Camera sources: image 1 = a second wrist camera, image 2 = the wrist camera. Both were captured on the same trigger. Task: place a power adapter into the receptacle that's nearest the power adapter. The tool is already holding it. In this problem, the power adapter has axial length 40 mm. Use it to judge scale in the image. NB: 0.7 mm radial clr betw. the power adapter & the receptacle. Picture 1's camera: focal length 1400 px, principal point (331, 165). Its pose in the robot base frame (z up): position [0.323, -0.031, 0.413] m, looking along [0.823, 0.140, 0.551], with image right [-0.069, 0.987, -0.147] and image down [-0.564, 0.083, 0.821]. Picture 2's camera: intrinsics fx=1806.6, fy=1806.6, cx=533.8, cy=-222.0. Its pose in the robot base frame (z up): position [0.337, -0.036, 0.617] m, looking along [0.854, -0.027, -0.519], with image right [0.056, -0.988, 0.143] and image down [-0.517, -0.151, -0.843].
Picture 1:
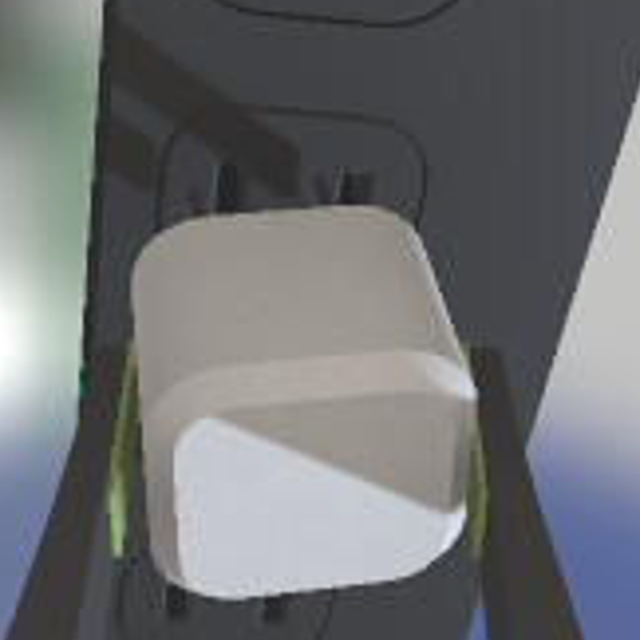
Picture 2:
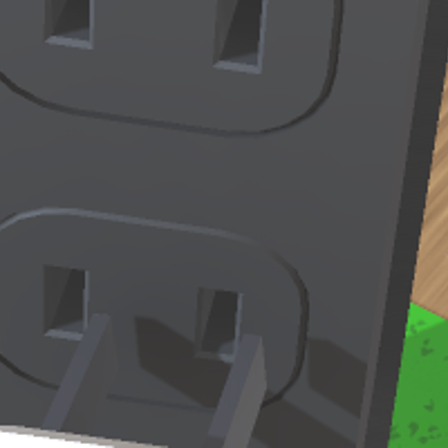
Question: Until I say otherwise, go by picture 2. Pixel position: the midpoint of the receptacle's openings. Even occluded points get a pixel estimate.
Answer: (141, 314)
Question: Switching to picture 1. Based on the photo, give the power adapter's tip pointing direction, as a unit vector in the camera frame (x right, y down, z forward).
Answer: [-0.16, -0.54, 0.82]
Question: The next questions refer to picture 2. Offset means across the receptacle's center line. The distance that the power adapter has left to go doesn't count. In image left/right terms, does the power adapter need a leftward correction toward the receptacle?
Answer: Yes
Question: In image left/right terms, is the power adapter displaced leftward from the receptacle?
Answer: No
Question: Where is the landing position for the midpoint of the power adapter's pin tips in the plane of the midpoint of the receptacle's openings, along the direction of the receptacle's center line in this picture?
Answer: (187, 326)
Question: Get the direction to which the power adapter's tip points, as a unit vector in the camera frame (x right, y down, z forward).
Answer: [0.15, -0.53, 0.84]
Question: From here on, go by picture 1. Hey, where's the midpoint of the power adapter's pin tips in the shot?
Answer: (255, 205)
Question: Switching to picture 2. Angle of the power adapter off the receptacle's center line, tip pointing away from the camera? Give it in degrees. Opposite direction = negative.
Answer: -3
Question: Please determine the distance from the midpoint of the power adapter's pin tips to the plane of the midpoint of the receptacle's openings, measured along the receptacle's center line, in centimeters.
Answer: 0.22 cm
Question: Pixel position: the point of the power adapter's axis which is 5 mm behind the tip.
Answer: (162, 397)
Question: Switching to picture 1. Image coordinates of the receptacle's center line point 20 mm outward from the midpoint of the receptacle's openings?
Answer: (301, 328)
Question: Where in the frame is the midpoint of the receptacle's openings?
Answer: (291, 200)
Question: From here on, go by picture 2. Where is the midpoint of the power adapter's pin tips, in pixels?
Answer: (181, 347)
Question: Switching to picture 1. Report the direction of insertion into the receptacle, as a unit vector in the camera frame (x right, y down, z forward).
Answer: [-0.07, -0.56, 0.82]
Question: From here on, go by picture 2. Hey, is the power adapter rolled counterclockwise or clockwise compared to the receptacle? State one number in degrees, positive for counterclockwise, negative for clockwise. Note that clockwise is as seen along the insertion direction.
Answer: 7
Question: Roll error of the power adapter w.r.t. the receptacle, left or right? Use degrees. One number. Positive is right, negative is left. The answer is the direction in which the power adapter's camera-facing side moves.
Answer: -7
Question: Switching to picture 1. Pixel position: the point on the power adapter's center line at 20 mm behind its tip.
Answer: (281, 331)
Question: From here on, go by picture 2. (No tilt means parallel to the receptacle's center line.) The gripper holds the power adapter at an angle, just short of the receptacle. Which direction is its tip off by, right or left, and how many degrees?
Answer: Right, 5 degrees
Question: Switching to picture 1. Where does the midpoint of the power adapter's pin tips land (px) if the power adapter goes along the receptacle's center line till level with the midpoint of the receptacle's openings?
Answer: (254, 192)
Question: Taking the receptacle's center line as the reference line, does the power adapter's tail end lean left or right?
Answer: Right
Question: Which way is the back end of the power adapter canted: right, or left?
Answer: It's canted right.
